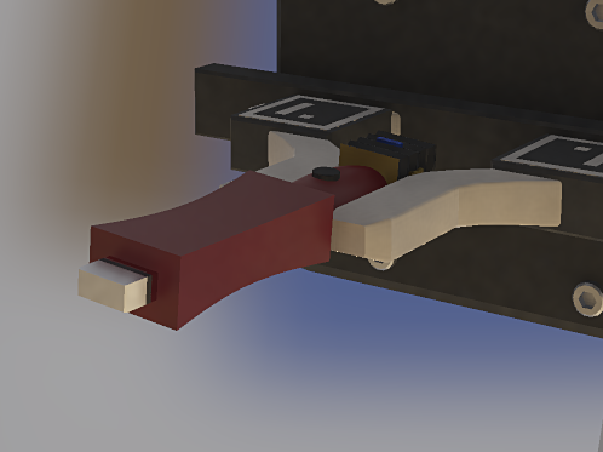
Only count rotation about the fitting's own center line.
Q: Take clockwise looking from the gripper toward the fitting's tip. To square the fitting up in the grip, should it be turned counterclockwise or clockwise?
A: clockwise
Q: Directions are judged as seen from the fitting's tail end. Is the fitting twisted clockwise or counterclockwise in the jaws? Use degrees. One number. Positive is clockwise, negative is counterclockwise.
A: -4
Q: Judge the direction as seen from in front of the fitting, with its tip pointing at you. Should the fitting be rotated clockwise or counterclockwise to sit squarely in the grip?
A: counterclockwise
